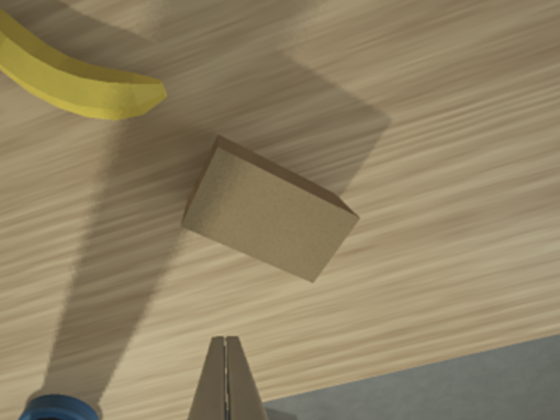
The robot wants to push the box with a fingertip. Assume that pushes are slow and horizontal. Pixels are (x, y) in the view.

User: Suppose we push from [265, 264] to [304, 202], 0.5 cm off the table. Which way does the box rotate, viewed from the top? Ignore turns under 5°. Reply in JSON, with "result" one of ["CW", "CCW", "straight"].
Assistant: {"result": "CCW"}
